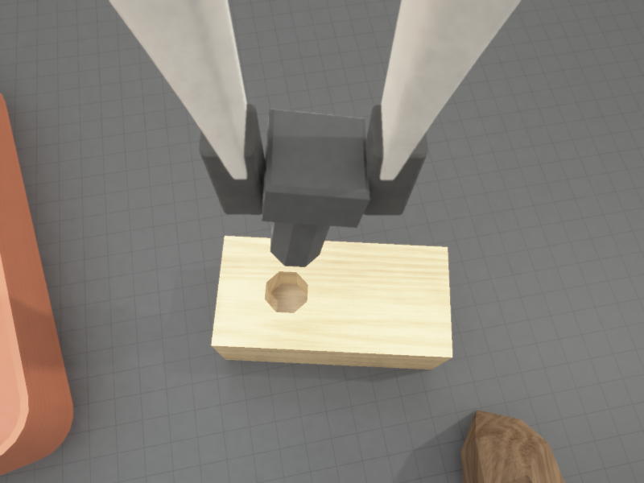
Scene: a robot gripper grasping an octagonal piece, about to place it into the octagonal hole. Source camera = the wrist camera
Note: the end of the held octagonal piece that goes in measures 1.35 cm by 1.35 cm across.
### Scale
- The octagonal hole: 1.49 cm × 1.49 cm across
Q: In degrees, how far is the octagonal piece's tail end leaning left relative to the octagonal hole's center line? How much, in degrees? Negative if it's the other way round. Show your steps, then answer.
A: Tip at (294, 245)
30 mm back along its center line: (309, 185)
If it were straight, that would be at (291, 197)
The difference has a component of 19.4 px right
At about 4.5 px/mm, that's 19.4 / 4.5 = 4.3 mm
Its tail end leans asin(4.3 / 30) = 8° that way, so its tip points left
Final answer: -8
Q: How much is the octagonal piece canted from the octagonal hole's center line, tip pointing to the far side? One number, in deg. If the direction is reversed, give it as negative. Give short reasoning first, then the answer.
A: Tip at (294, 245)
30 mm back along its center line: (309, 185)
If it were straight, that would be at (291, 197)
The difference has a component of 10.6 px to the far side
At about 4.04 px/mm, that's 10.6 / 4.04 = 2.6 mm
Its tail end leans asin(2.6 / 30) = 5° that way, so its tip points to the near side
Final answer: -5
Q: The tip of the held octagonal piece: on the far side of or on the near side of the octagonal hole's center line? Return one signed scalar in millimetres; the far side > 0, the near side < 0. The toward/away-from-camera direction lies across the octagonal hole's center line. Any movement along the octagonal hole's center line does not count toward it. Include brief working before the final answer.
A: Tip at (294, 245), octagonal hole at (286, 291)
Gap along the axis ≈ 43.5 mm
Pushed straight in, it lands at (297, 288)
Its miss has a component of 1.8 px to the far side
Scale that way ≈ 2.74 px/mm
Offset = 1.8 / 2.74 = 0.7 mm
Final answer: 0.7
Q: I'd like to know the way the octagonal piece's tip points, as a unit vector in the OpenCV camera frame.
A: [-0.16, 0.45, 0.88]
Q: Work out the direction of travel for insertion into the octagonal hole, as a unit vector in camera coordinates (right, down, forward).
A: [-0.03, 0.36, 0.93]
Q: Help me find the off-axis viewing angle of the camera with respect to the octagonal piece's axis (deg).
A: 27°
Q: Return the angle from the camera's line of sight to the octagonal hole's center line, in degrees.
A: 16°
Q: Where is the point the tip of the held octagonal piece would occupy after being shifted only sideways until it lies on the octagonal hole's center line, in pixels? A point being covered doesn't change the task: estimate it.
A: (280, 249)
